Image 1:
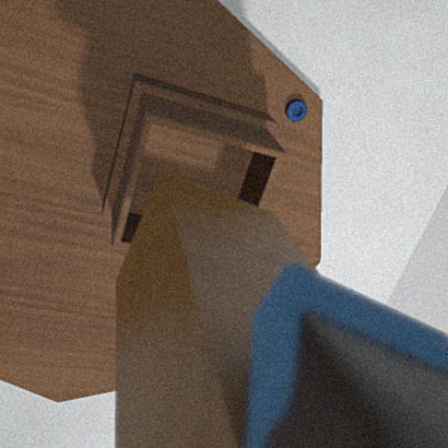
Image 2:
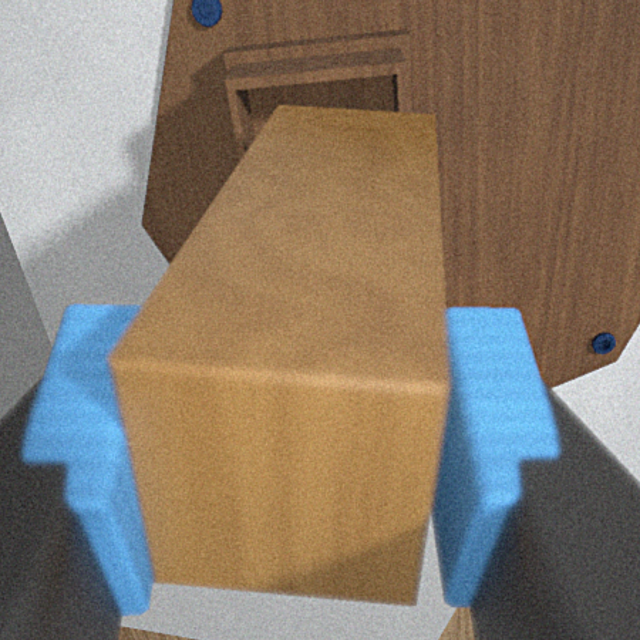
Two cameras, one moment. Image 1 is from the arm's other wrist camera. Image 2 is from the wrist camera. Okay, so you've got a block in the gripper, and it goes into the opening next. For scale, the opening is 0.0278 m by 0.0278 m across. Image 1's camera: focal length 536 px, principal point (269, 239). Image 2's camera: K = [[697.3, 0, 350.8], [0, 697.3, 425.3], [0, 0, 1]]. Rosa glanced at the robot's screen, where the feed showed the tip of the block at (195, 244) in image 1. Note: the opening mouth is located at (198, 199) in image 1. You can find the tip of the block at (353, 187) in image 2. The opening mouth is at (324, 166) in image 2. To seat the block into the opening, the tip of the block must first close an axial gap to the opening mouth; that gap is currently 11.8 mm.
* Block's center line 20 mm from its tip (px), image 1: (210, 290)
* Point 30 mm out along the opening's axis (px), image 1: (221, 270)
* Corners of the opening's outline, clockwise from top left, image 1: (151, 123), (277, 157), (237, 263), (120, 241)
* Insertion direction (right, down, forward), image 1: [-0.24, -0.47, 0.85]
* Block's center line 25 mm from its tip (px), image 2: (339, 247)
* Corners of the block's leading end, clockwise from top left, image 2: (283, 108), (431, 117), (416, 257), (285, 248)
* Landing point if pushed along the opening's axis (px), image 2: (352, 167)
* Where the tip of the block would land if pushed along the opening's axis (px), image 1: (189, 219)
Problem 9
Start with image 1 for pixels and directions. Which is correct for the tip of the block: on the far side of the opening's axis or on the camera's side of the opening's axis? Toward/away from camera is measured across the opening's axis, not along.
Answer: Far side
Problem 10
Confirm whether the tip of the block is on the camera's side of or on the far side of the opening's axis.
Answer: Far side
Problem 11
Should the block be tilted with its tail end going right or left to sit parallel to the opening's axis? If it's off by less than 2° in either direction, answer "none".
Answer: none
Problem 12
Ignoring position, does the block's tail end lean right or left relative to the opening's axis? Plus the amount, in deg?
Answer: 1.5° right
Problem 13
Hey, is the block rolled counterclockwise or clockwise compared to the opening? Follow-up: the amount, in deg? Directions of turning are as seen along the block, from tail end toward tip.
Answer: 7.3° clockwise
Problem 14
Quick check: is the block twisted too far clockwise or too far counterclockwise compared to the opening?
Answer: clockwise
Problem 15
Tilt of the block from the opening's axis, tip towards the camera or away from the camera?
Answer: Away
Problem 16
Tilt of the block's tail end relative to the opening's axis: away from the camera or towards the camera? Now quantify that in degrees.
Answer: 5.5° towards
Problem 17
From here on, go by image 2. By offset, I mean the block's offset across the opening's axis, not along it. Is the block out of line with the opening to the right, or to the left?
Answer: right
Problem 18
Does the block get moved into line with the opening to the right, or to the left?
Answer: left
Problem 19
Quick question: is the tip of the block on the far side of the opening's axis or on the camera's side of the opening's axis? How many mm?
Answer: 0 mm
